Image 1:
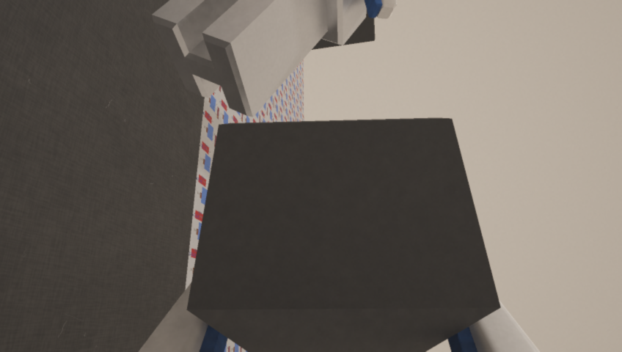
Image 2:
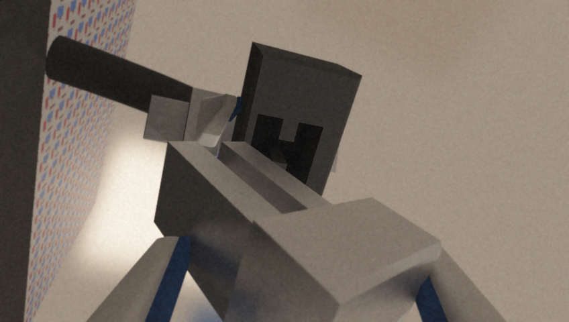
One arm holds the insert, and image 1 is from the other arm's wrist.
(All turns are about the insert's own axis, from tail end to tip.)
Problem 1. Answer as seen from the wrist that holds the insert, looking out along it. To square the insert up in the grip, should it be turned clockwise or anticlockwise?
anticlockwise
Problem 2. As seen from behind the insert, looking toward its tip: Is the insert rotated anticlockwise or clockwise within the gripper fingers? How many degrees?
22° clockwise
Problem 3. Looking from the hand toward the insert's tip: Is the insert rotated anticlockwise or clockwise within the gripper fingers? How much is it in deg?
22° clockwise
